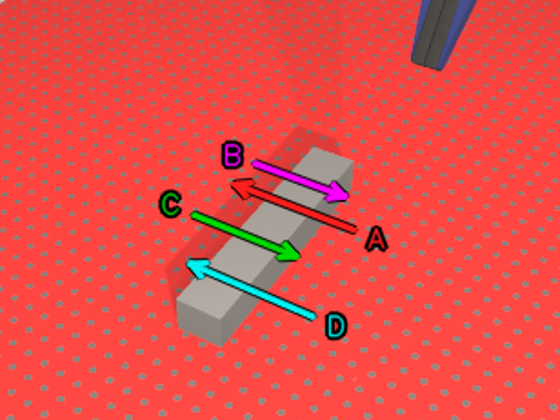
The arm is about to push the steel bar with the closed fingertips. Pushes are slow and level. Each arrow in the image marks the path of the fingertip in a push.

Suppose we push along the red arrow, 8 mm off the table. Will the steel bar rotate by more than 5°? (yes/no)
yes
